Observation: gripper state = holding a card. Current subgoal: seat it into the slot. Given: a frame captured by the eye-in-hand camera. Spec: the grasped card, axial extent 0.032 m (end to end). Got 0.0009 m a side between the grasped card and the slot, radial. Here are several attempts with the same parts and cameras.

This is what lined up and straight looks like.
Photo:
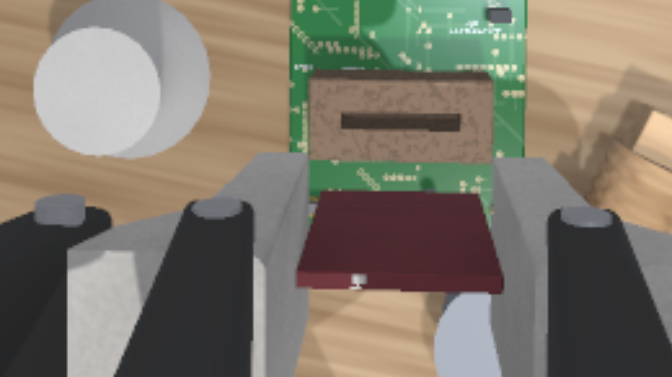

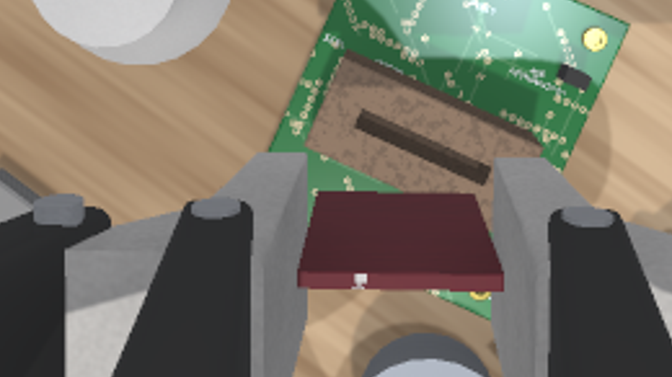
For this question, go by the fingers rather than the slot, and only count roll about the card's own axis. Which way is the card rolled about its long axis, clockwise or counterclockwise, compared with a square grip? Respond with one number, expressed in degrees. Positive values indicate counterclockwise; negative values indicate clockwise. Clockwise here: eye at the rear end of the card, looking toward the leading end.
0.0
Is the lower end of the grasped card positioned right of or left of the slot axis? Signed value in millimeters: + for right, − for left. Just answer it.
-5
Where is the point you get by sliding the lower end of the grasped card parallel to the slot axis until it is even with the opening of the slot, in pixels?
(395, 160)

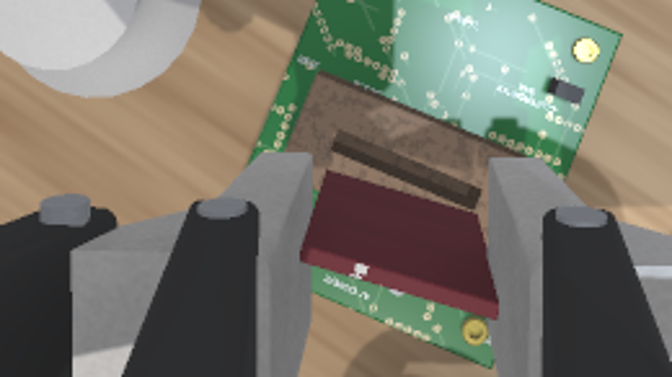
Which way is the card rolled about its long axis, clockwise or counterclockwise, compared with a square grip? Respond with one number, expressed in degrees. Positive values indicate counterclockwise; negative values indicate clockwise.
-15.4
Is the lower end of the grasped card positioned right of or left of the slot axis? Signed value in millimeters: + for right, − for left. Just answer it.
-1
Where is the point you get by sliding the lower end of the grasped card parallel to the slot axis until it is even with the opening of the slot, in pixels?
(398, 185)

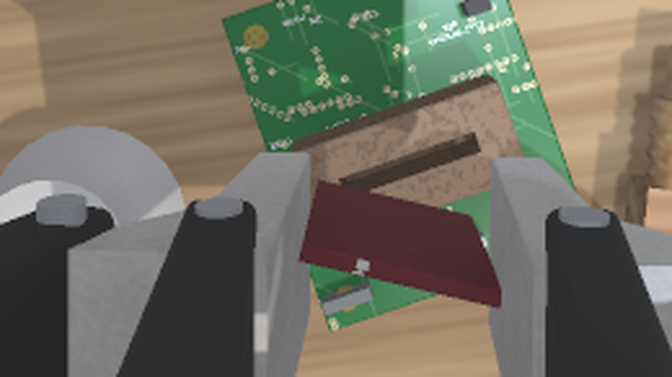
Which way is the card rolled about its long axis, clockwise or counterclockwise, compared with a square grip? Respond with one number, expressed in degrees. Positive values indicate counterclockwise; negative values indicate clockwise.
-12.4
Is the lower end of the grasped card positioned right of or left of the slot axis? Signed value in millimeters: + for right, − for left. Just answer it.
-4
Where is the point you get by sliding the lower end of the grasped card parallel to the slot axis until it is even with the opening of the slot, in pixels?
(389, 171)

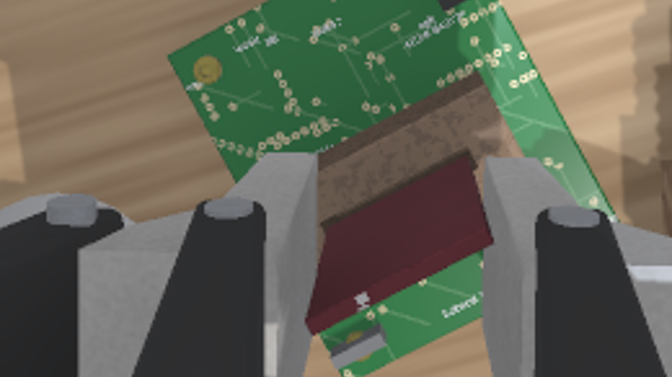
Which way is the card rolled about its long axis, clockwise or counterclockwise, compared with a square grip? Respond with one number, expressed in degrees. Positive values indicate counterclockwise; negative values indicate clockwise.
29.0
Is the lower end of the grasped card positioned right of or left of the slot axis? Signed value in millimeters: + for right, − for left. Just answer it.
0
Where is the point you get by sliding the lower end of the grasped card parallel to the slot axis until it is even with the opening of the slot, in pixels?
(399, 197)

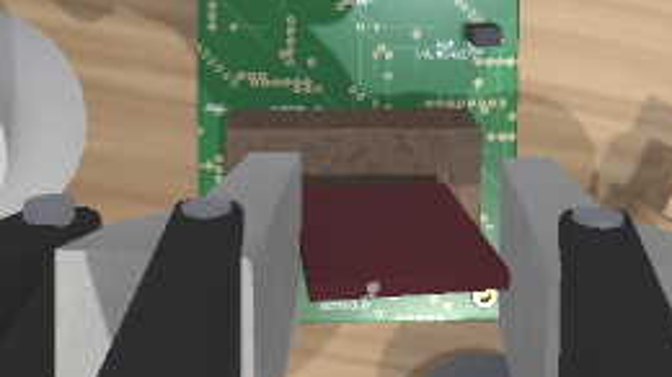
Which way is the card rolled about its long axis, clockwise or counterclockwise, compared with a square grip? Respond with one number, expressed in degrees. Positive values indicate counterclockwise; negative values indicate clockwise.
-0.3
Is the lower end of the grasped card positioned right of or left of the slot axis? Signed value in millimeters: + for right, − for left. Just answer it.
2
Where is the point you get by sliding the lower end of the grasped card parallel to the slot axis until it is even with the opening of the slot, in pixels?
(367, 188)

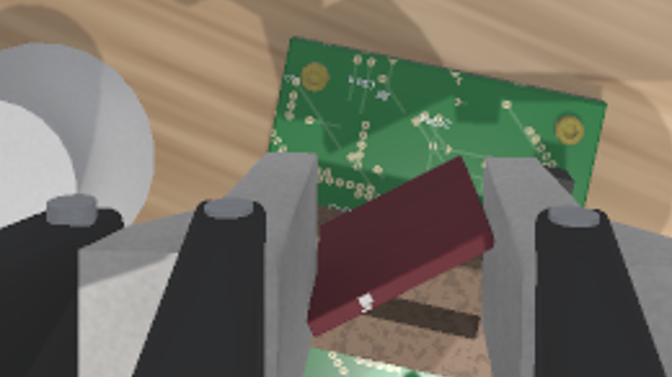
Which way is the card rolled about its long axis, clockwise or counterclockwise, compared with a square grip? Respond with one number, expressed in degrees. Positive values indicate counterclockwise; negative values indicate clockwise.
27.8
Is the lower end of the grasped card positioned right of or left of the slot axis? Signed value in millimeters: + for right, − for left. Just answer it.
-1
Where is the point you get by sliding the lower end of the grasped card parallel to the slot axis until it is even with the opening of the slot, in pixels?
(393, 194)

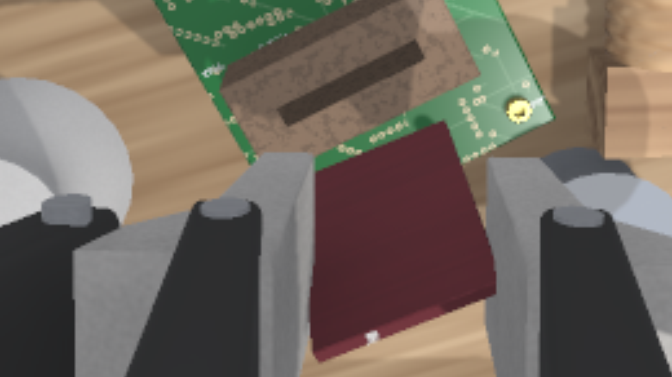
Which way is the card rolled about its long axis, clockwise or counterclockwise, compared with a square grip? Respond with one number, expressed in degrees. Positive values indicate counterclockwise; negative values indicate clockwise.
21.3
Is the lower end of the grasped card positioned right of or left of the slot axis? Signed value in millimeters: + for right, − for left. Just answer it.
2
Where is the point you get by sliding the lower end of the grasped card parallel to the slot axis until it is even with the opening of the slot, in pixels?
(368, 119)
